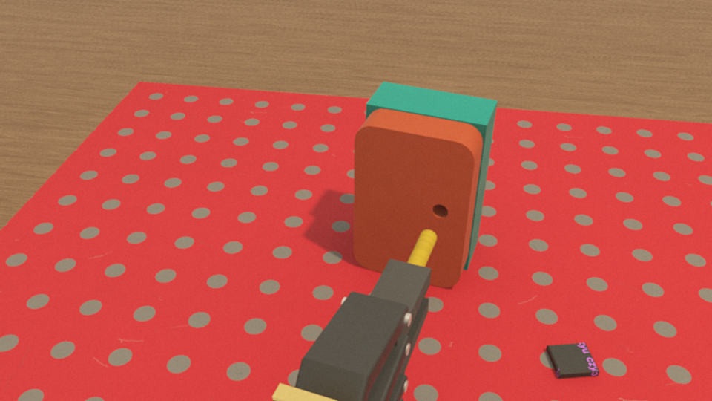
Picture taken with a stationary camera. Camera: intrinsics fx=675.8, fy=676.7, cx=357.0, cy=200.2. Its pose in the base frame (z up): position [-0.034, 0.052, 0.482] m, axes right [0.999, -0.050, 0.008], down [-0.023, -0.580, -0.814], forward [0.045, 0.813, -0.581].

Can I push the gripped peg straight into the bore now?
Yes. It's lined up and straight, so guide it straight in.
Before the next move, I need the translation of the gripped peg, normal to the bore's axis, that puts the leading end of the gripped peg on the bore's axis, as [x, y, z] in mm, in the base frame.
[0.0, 0.0, 0.0]
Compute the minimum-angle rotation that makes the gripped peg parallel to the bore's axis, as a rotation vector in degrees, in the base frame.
[0, 0, 0]
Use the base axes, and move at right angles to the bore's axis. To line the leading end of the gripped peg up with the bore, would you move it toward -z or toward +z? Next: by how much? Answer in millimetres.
0.0 mm
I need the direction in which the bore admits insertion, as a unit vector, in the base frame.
[0.39, 0.92, 0.00]
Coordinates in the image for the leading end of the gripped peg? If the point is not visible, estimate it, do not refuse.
[429, 235]
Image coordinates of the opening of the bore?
[440, 211]
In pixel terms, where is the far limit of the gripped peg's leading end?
[426, 241]
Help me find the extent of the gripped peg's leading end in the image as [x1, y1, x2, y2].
[421, 229, 436, 241]
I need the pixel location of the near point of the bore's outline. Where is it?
[442, 205]
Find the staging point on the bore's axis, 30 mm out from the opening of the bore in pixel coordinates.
[423, 247]
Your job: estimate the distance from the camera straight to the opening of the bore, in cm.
33.6 cm
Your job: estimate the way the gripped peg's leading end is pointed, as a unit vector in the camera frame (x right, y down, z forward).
[0.34, -0.54, 0.77]
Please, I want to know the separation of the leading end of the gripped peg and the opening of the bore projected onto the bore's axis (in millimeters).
20.7
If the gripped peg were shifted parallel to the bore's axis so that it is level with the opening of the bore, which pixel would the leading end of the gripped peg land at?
[440, 211]
